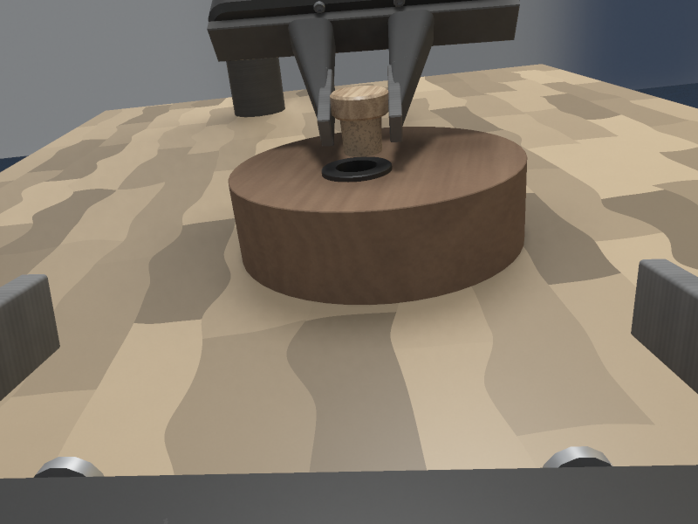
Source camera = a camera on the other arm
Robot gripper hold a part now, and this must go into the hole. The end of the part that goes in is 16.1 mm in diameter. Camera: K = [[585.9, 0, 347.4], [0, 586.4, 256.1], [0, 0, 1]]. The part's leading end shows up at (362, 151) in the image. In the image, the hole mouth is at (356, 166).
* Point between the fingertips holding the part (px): (360, 132)
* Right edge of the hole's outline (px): (377, 164)
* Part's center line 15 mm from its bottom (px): (360, 113)
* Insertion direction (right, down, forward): [0.09, 0.91, 0.41]
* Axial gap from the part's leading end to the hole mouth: 5.2 mm
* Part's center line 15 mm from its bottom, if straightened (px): (359, 113)
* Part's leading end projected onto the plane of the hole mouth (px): (364, 163)

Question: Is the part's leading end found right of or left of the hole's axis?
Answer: Right

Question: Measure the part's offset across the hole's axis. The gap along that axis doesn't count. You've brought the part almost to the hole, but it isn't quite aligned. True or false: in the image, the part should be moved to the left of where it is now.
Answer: True

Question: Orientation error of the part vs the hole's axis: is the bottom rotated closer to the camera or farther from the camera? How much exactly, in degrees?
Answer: 2.3° farther

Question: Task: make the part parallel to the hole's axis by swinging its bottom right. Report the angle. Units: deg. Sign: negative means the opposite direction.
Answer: 0.8
